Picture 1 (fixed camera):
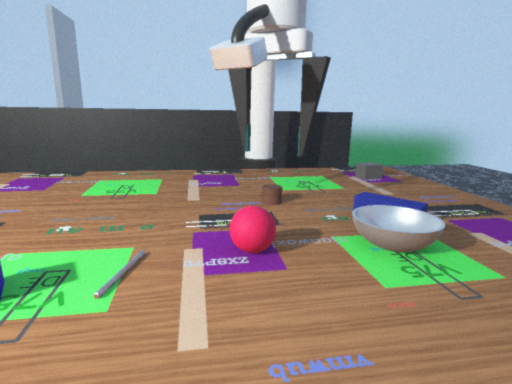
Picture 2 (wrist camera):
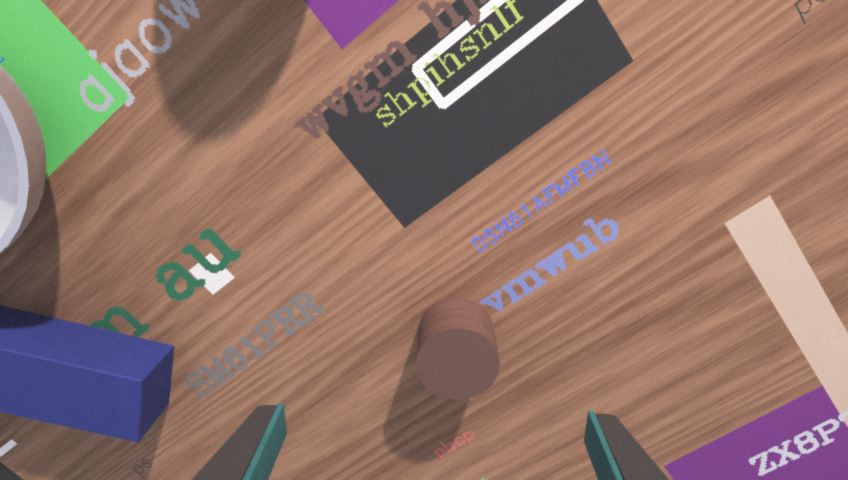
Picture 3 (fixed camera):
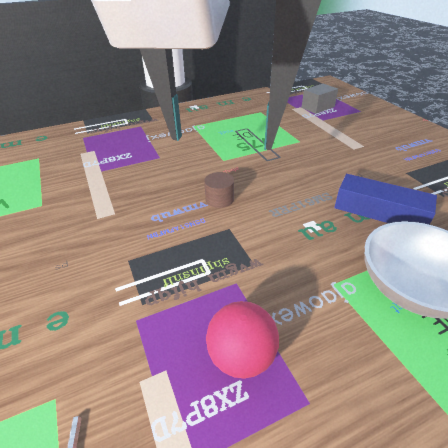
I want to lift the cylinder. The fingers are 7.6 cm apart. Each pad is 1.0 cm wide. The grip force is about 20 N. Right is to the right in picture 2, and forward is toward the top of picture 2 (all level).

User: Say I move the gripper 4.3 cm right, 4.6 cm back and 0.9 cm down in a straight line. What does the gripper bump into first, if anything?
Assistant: Nothing
